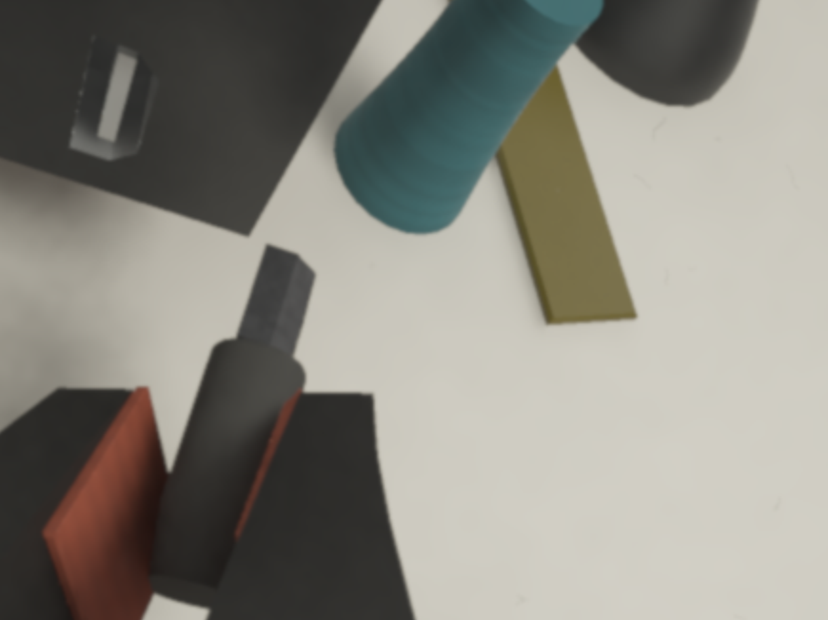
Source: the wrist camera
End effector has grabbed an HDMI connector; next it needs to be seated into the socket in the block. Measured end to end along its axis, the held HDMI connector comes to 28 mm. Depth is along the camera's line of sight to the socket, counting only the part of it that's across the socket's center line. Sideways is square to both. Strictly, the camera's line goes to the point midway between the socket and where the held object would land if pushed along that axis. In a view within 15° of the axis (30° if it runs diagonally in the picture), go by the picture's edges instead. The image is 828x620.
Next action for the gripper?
Tilt the HDMI connector's back end 9 degrees to the right and 4 degrees nearer to the camera, pivoting on its tip. Twist it 12 degrees clockwise, as seen from its back end. Move the HDMI connector 16.0 mm to the left and 3.9 mm nearer to the camera. Then guide it straight in.
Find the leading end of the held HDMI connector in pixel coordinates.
(286, 289)
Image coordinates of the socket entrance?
(114, 107)
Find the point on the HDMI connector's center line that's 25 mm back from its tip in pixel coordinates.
(202, 554)
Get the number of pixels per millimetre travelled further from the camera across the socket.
7.9
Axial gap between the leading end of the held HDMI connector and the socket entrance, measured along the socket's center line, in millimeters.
11.0 mm
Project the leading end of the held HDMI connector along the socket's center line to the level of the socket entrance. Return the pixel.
(298, 185)
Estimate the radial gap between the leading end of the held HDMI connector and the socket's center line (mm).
16.5 mm
